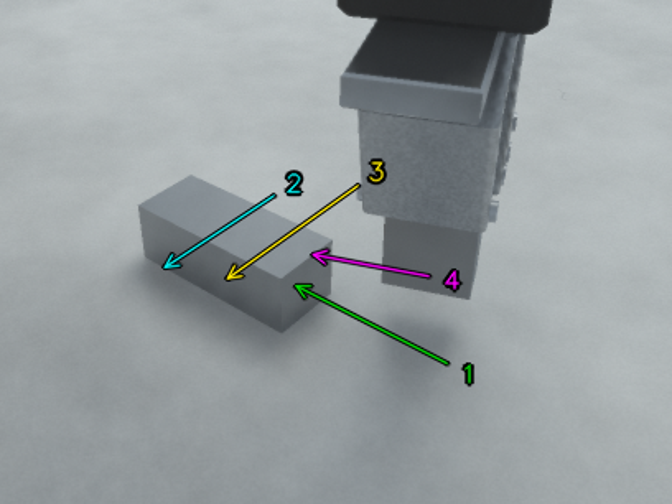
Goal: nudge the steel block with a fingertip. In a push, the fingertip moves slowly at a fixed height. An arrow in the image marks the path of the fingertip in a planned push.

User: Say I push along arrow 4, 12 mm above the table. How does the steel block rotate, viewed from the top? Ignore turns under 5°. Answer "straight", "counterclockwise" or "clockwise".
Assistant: straight

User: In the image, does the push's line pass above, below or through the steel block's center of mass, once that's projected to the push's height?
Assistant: Through it

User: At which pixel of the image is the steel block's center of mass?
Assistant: (233, 248)

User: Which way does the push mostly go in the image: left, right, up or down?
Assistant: left
